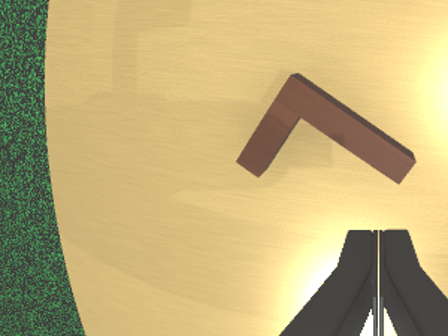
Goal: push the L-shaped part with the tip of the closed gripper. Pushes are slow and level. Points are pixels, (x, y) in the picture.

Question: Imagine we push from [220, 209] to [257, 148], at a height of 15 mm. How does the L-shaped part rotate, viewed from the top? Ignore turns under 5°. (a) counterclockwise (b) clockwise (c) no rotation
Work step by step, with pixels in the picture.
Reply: In the picture, it goes mostly up.
The center of mass is at [320, 130].
The push's line passes left of the center of mass.
Pushing up, left of the center of mass, turns it clockwise.
Answer: b
